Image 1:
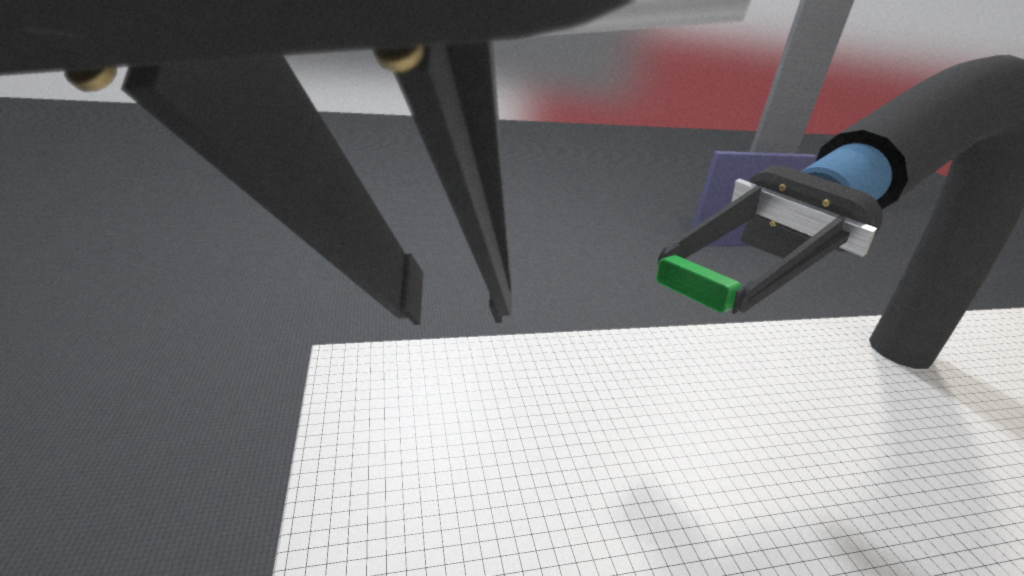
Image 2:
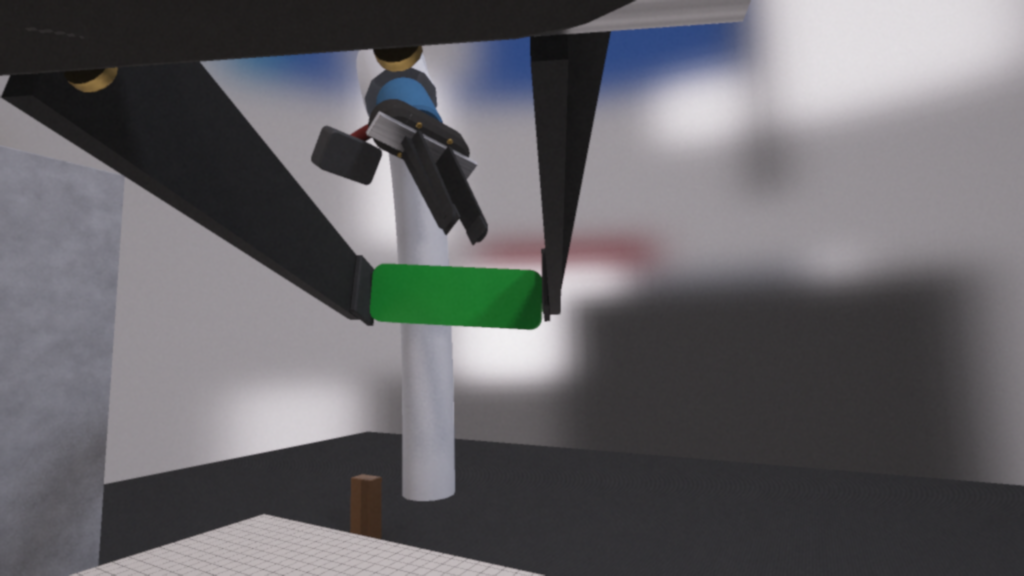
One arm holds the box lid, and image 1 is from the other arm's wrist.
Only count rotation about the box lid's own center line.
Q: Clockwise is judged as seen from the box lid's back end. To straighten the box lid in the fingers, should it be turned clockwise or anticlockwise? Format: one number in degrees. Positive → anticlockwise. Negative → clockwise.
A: 5
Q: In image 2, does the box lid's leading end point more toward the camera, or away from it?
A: Away
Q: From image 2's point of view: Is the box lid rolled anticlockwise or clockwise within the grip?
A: Clockwise
